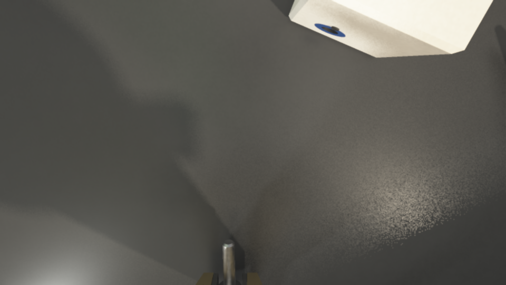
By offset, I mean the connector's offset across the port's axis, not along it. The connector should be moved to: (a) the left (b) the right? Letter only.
b
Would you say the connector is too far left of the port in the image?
Yes
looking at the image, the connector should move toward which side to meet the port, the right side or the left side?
the right side
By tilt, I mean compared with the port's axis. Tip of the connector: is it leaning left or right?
Left.
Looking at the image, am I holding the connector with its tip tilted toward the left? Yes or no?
Yes
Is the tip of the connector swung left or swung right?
It's swung left.
